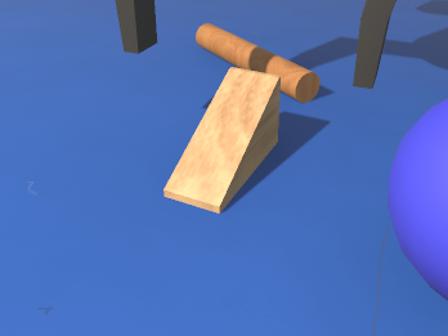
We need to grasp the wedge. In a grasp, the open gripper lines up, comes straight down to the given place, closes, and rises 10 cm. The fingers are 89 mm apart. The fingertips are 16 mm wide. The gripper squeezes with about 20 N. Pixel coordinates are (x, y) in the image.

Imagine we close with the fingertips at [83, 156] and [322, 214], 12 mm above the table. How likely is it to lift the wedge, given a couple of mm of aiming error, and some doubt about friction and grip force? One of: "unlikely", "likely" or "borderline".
unlikely
